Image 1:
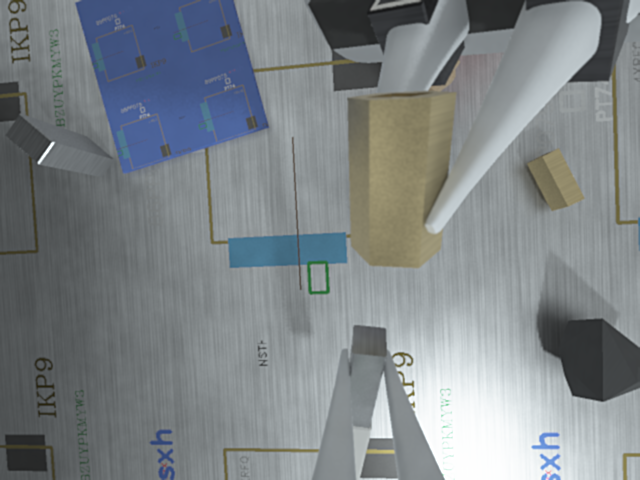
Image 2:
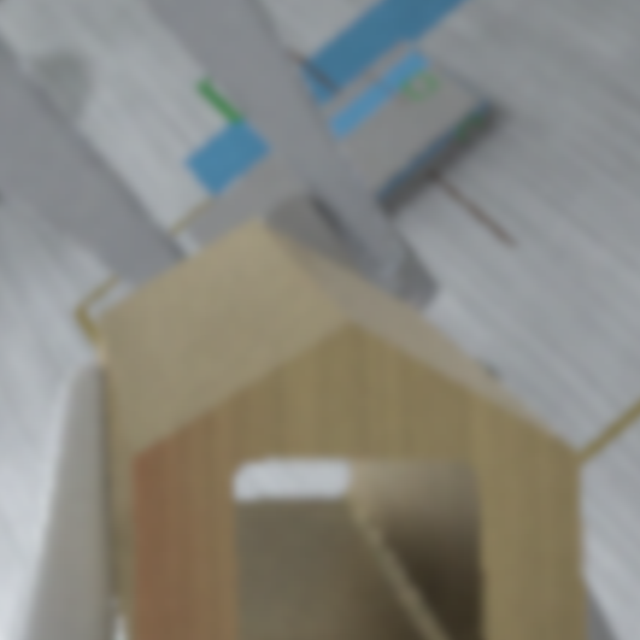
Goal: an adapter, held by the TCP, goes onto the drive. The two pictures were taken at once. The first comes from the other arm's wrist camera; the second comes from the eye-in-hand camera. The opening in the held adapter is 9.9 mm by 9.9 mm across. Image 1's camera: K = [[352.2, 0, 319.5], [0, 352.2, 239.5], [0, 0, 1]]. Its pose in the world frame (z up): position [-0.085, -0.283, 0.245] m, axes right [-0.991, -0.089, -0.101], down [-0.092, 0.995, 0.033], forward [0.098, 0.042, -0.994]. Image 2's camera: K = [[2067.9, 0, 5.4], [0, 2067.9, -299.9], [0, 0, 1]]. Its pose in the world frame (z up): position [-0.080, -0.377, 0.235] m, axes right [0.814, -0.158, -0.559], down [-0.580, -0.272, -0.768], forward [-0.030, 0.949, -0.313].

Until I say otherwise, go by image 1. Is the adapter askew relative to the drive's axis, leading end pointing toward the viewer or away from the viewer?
Toward
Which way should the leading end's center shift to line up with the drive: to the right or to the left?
Left
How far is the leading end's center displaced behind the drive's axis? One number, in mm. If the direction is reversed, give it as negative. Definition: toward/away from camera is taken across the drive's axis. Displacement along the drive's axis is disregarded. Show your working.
Leading end at [394, 248], drive at [369, 340]
Gap along the axis ≈ 29.5 mm
Pushed straight on, it lands at [380, 324]
Its miss has a component of 18.1 px away from the viewer
Scale that way ≈ 2.9 px/mm
Offset = 18.1 / 2.9 = 6.2 mm
Answer: +6.2
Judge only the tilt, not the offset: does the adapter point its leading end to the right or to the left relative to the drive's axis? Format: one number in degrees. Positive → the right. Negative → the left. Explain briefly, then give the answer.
Leading end at [394, 248]
30 mm back along its center line: [399, 116]
If it were straight, that would be at [418, 126]
The difference has a component of 21.0 px to the left
At about 5.32 px/mm, that's 21.0 / 5.32 = 3.9 mm
Its tail end leans asin(3.9 / 30) = 7° that way, so its leading end points to the right
Answer: +7
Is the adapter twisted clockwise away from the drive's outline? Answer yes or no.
Yes
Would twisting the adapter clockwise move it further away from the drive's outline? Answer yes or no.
Yes
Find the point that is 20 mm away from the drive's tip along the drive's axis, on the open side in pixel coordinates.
[377, 292]
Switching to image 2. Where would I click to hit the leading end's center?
[258, 406]
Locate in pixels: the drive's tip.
[287, 284]
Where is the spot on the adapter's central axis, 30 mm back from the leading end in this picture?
[344, 560]
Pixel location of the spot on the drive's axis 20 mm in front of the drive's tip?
[257, 285]
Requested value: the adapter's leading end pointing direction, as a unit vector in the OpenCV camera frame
[0.00, 0.12, 0.99]
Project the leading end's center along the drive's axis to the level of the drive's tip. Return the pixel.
[303, 381]
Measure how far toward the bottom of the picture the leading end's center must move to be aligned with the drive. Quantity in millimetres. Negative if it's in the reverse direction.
-6.5
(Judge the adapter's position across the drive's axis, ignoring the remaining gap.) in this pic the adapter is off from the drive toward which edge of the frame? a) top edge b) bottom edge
b
